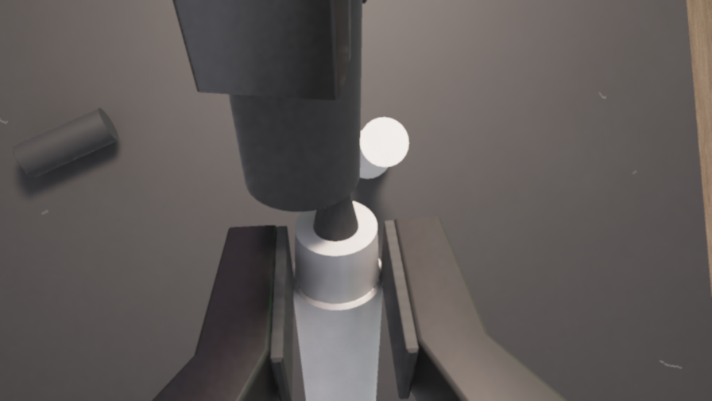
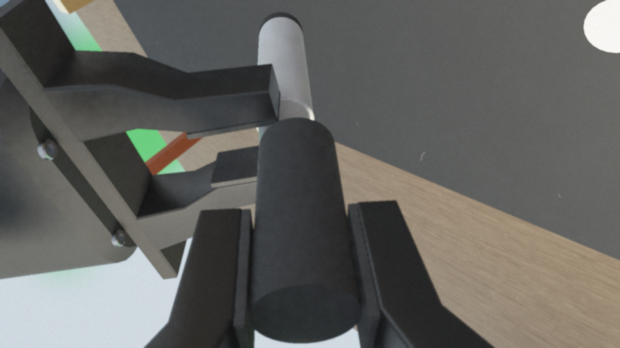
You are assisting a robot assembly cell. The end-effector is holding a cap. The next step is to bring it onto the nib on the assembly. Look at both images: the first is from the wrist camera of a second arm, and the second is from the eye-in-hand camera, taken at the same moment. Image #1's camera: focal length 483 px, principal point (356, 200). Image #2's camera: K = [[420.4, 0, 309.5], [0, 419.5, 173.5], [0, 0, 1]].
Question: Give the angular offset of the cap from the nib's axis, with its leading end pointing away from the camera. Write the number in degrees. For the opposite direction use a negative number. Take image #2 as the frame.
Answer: 0
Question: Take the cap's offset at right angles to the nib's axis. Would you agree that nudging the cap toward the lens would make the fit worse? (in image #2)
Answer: Yes
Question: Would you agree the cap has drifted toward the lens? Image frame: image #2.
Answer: Yes
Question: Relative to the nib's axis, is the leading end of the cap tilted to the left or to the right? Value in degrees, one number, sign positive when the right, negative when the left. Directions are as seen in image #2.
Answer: 1
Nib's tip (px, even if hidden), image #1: (335, 191)
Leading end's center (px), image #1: (303, 174)
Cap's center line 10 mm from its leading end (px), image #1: (298, 121)
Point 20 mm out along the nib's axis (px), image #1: (331, 71)
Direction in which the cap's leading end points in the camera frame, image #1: [0.00, 0.75, 0.66]
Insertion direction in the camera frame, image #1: [-0.01, 0.76, 0.64]
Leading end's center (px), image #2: (297, 148)
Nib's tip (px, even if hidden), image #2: (286, 164)
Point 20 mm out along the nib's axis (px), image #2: (289, 224)
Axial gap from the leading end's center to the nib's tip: 1 mm
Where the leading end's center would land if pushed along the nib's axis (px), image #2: (297, 146)
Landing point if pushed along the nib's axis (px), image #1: (303, 177)
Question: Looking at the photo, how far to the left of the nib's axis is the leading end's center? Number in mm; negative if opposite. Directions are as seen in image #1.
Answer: 5
